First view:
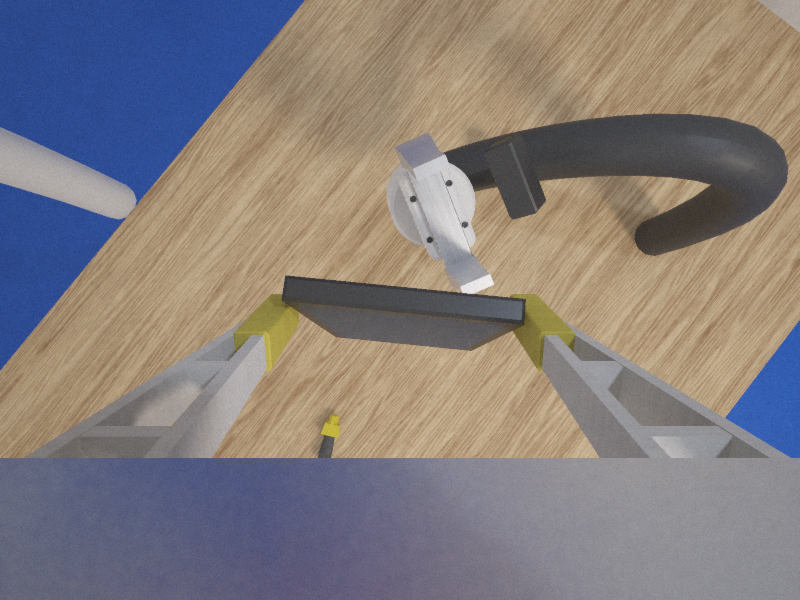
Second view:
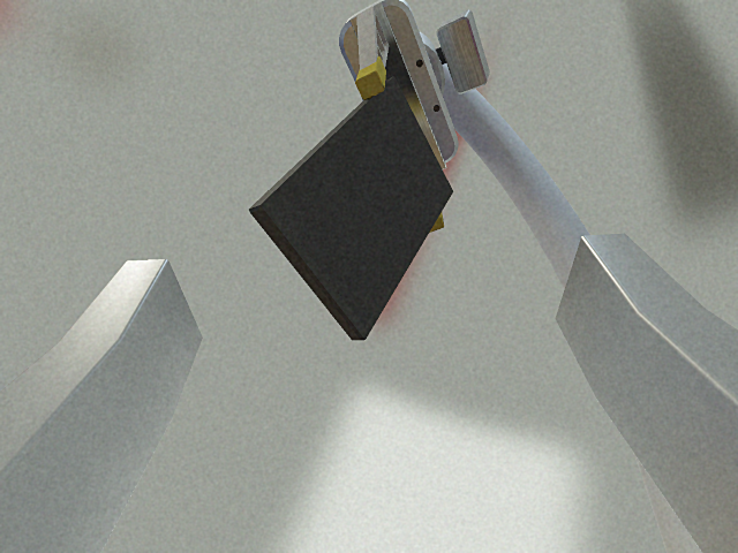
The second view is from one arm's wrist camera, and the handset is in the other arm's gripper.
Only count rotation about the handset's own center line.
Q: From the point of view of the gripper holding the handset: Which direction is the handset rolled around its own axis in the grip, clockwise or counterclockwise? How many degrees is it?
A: clockwise, 6 degrees
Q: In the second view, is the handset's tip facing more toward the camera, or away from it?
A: toward
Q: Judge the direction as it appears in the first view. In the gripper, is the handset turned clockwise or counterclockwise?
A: clockwise
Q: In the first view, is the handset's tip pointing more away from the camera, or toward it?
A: away
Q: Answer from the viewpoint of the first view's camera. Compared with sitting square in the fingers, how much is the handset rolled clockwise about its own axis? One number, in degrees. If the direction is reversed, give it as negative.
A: 6
